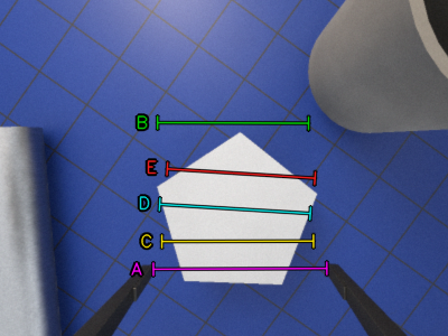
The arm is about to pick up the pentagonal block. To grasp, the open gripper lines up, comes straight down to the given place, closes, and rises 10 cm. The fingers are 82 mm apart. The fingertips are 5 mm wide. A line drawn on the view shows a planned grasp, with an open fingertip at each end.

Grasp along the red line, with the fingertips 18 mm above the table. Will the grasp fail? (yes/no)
yes
